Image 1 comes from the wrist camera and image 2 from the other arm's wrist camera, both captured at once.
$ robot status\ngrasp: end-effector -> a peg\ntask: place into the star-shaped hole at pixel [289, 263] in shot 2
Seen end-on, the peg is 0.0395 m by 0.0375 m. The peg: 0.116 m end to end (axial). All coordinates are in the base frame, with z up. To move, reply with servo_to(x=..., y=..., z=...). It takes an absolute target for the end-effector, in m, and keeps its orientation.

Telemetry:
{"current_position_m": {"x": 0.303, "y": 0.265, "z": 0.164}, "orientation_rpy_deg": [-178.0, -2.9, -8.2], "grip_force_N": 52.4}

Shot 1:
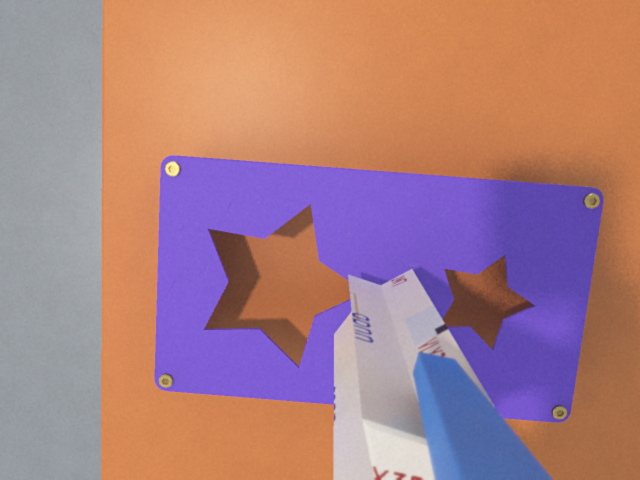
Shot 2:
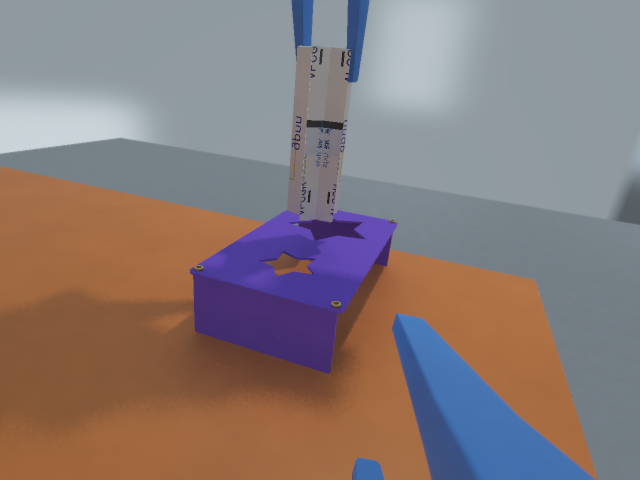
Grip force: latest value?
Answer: 52.4 N
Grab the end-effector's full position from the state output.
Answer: {"x": 0.303, "y": 0.265, "z": 0.164}
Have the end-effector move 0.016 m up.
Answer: servo_to(x=0.303, y=0.265, z=0.180)
